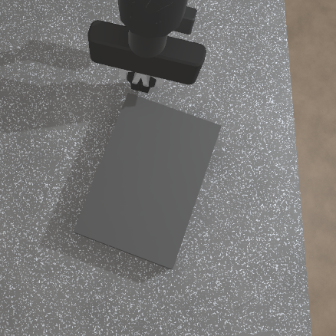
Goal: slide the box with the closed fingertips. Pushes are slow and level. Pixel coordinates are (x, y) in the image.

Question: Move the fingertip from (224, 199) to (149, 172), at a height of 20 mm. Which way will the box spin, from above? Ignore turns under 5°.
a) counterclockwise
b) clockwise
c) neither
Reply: a
